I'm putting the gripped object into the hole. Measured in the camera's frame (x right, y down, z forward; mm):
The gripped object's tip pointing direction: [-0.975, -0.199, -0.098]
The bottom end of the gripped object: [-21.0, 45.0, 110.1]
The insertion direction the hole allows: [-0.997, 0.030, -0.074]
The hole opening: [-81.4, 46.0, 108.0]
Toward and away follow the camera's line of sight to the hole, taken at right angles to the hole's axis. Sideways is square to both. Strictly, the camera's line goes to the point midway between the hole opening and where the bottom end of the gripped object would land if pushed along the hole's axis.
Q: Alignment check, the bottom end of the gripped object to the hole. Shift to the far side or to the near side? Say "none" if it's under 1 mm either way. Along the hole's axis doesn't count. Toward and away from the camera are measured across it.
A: far side
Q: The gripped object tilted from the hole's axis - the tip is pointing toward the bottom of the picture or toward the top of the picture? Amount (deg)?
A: 12° up
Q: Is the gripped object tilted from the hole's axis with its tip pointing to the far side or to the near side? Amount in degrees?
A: 6° to the near side
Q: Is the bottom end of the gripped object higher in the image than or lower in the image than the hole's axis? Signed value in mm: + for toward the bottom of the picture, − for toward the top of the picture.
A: 1.6
